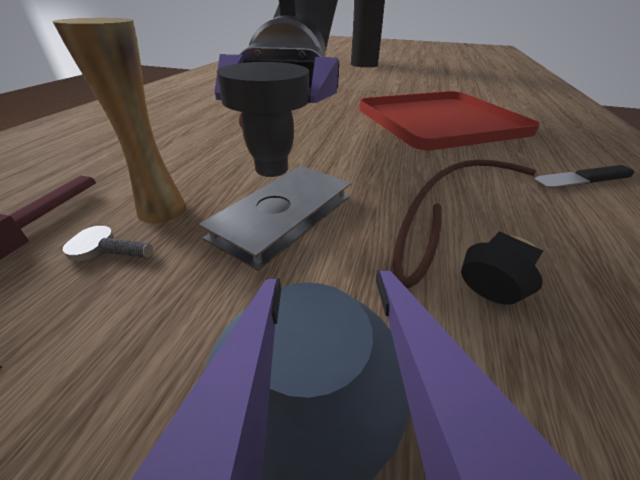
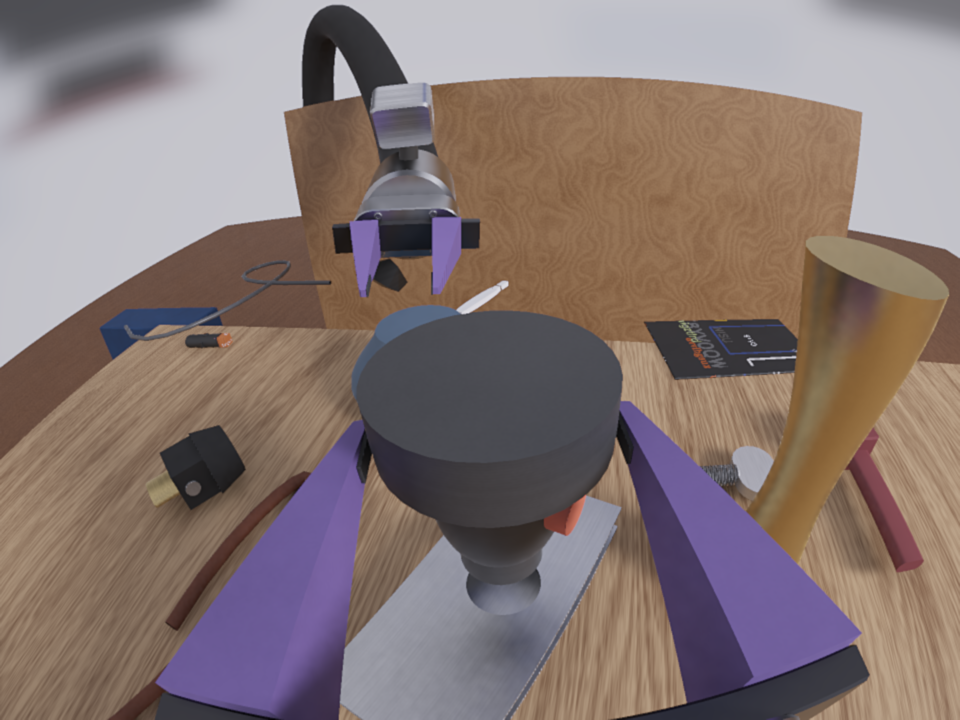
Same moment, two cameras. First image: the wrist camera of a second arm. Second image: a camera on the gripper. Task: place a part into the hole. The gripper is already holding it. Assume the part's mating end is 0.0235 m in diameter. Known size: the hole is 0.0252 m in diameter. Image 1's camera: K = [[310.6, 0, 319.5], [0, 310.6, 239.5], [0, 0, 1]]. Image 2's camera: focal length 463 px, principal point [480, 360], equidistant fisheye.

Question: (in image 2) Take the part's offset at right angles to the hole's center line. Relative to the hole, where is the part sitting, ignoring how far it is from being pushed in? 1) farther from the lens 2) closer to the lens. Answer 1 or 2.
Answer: 2
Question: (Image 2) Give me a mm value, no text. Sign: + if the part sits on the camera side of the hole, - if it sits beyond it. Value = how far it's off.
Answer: 5.1
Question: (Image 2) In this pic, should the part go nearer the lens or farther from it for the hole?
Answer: Farther
